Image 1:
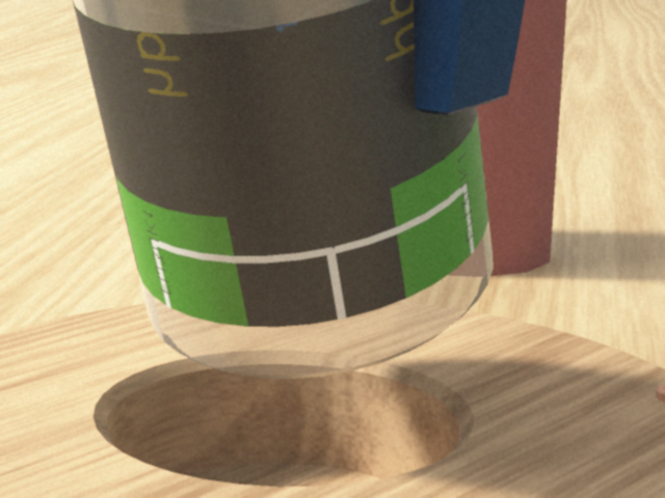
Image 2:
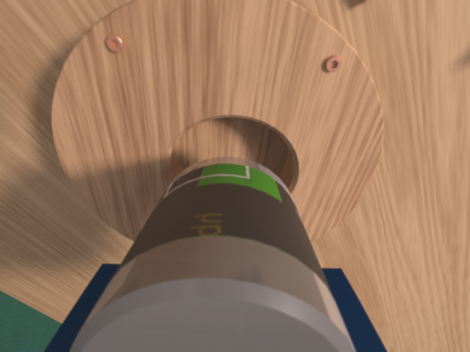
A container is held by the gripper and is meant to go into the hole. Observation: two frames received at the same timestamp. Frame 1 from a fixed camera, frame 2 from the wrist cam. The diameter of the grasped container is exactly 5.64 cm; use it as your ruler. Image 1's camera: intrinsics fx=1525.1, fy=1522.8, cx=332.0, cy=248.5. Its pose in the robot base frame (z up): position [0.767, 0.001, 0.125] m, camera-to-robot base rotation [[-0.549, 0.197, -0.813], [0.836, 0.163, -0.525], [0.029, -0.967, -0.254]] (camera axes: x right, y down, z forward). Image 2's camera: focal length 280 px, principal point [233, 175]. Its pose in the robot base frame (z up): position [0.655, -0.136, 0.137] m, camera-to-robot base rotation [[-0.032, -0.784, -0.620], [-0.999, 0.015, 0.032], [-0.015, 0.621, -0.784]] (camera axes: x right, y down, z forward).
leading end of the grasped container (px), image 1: [321, 286]
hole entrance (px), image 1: [284, 410]
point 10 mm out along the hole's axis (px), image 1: [285, 351]
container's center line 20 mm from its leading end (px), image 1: [302, 177]
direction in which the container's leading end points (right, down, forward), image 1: [0.14, 0.86, 0.49]
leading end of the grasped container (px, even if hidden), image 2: [227, 219]
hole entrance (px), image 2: [231, 176]
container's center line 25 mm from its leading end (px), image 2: [224, 256]
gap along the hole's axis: 20 mm
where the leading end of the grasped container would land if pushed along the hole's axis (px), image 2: [229, 188]
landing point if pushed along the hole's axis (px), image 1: [317, 399]

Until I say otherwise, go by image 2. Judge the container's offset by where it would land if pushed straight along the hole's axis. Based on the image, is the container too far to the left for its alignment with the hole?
Yes

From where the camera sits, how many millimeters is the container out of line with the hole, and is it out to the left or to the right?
1 mm, to the left

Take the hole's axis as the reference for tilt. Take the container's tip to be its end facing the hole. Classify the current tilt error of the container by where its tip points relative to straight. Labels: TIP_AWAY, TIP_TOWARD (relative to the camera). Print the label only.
TIP_AWAY

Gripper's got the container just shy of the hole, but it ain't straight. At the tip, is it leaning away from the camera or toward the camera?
Away

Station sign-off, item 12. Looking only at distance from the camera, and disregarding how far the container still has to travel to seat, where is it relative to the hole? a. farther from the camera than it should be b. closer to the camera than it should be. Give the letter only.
a

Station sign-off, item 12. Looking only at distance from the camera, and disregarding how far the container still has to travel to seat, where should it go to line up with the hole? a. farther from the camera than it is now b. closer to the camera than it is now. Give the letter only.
b

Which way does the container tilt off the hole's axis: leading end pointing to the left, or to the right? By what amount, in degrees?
0.9° right

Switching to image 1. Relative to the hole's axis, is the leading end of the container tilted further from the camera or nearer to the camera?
further

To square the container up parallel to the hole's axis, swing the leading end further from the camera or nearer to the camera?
nearer
